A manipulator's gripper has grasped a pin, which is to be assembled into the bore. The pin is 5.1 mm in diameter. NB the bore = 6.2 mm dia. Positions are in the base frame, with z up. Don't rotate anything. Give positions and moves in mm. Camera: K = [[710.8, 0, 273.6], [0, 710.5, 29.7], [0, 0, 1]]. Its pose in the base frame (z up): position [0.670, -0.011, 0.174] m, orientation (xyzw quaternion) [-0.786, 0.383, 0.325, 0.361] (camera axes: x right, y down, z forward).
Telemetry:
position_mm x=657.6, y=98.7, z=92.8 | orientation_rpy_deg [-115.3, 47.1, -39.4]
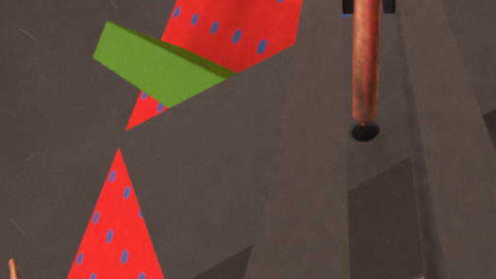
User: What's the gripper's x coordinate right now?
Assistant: 657.6
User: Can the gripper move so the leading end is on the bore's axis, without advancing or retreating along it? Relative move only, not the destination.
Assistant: x=-0.2, y=0.0, z=0.2
